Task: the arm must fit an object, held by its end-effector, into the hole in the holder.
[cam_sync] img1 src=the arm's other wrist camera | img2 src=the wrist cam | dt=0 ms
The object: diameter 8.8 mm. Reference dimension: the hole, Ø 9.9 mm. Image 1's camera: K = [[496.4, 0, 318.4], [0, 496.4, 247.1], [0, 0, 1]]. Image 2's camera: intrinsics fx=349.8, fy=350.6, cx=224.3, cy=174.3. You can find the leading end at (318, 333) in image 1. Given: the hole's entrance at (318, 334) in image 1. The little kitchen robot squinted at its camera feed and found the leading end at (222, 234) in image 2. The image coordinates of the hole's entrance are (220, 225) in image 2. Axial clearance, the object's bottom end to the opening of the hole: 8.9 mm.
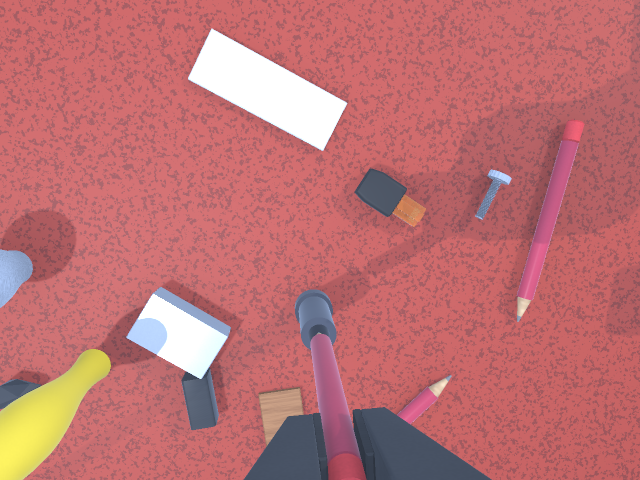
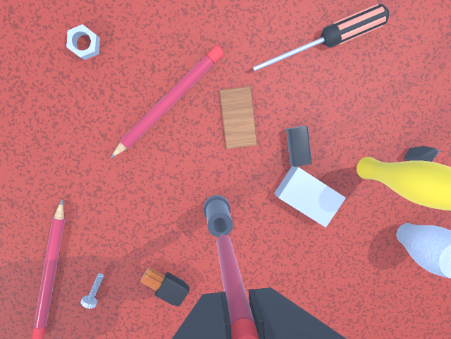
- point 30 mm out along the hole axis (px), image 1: (323, 358)
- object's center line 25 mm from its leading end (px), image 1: (322, 353)
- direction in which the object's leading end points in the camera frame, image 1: [-0.06, -0.15, 0.99]
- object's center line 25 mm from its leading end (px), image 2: (225, 248)
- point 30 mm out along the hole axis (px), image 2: (223, 240)
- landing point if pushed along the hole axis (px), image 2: (221, 230)
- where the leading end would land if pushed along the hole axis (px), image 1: (317, 327)

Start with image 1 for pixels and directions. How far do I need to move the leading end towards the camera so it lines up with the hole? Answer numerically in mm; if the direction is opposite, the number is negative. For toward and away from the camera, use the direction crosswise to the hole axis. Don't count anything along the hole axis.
-3.7

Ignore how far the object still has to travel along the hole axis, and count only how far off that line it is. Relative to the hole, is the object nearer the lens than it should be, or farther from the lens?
Nearer

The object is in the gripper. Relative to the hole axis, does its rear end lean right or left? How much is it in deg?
0 degrees

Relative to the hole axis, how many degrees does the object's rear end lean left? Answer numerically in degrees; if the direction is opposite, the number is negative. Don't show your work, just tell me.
0
